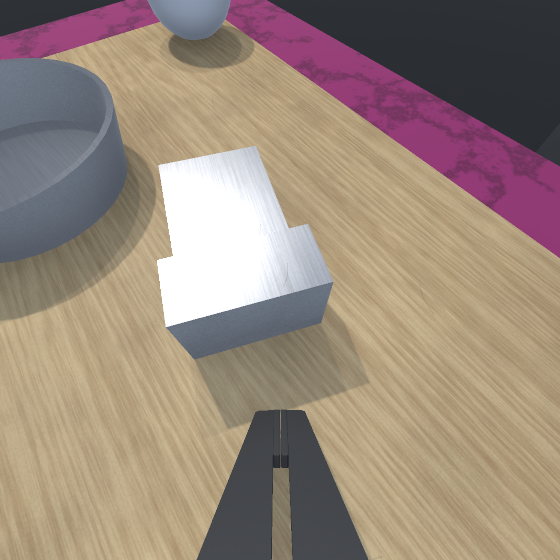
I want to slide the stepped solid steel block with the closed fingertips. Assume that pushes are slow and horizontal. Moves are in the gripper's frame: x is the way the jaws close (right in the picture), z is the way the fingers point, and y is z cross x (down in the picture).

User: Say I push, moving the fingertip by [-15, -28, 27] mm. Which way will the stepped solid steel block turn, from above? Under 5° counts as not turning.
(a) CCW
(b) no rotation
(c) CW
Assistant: b

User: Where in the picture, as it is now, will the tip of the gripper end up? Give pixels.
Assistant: [244, 319]
